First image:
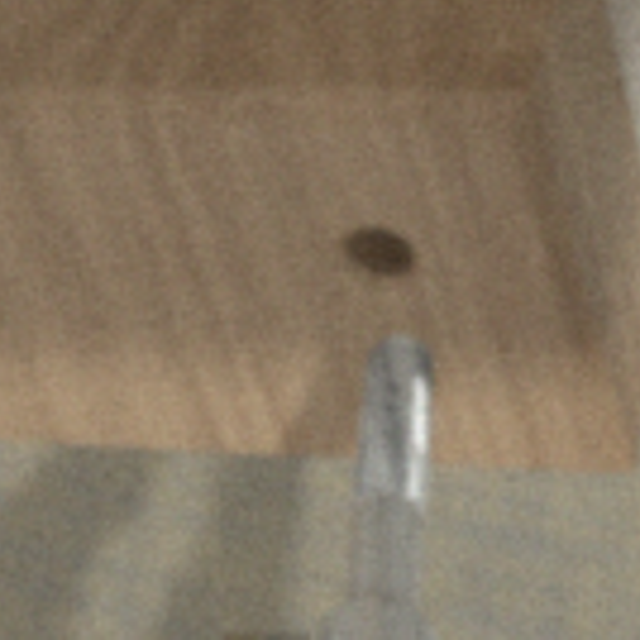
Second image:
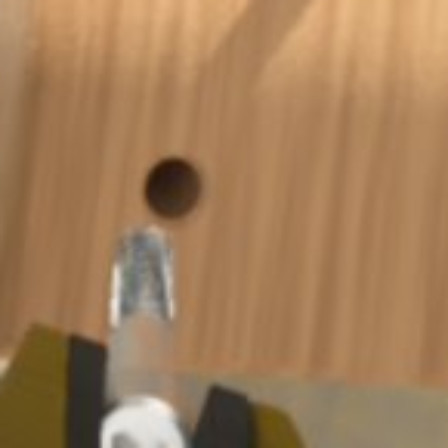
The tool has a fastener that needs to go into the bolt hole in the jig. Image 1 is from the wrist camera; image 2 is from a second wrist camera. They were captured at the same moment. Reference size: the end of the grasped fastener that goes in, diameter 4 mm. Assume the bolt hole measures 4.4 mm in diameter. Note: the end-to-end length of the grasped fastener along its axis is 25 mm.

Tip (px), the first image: [401, 361]
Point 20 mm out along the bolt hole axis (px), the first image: [290, 538]
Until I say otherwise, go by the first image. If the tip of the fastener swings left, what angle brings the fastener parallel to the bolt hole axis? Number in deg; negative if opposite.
-7
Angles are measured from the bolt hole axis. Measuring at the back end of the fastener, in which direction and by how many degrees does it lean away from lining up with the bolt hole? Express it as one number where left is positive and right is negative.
-7°
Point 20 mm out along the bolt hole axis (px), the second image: [249, 275]
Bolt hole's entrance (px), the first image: [378, 258]
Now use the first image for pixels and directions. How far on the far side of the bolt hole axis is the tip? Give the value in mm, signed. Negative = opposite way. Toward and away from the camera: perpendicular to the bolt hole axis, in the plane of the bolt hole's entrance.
-3.6
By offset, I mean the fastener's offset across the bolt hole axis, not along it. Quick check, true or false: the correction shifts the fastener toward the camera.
False
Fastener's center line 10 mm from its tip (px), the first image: [391, 485]
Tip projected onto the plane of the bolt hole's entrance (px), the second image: [115, 214]
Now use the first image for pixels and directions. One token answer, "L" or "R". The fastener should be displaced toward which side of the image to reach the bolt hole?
L
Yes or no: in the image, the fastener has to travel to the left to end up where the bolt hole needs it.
Yes
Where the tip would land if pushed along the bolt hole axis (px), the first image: [437, 237]
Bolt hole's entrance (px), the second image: [174, 190]
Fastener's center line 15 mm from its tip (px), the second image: [140, 364]
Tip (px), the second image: [144, 252]
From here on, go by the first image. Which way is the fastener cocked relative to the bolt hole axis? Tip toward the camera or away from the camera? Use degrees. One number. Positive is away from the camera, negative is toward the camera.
+14
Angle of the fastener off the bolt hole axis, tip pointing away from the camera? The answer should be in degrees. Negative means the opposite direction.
+14
